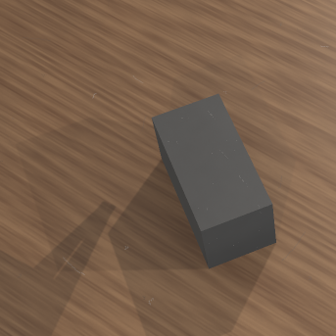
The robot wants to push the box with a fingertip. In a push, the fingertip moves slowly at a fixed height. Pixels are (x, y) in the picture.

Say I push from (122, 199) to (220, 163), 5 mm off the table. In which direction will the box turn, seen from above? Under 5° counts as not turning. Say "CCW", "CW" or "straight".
CW
